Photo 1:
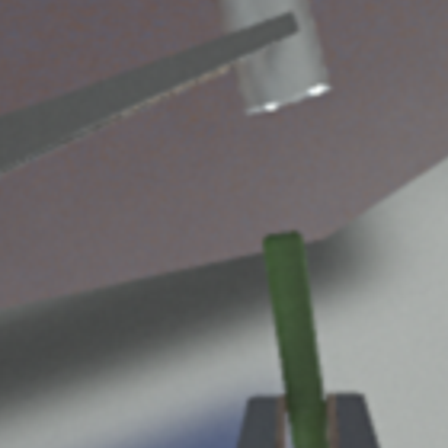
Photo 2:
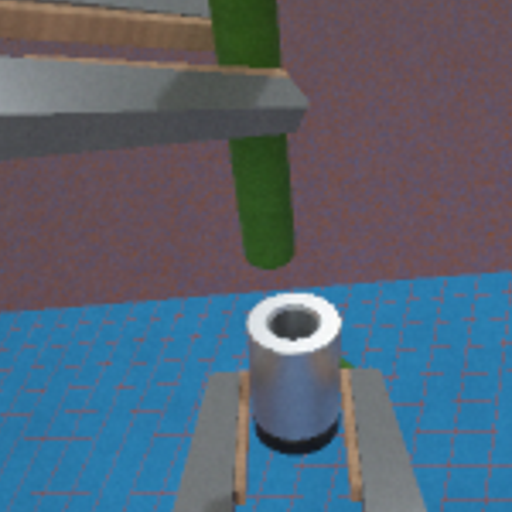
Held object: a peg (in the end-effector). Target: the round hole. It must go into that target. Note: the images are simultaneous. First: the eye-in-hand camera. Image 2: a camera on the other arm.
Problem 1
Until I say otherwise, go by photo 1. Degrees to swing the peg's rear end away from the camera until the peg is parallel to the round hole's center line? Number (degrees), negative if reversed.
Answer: 7

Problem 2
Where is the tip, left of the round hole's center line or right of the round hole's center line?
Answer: Left

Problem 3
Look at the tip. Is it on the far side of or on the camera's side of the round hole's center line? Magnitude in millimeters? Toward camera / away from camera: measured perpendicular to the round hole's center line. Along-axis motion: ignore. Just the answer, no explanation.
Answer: 9.4 mm to the camera's side

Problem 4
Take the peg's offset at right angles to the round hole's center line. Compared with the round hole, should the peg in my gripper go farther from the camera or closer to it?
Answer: It should go farther from the camera.

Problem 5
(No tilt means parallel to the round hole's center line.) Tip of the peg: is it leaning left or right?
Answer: Right.

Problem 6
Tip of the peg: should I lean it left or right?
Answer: Left.
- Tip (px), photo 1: (281, 232)
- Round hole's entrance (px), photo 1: (288, 101)
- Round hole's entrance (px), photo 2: (293, 321)
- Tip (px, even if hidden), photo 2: (270, 254)
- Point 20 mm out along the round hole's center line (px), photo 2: (291, 241)
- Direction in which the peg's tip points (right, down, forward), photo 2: [0.04, 0.58, 0.81]
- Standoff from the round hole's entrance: 26.3 mm
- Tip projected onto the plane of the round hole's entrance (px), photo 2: (275, 363)
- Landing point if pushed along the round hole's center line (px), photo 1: (245, 111)
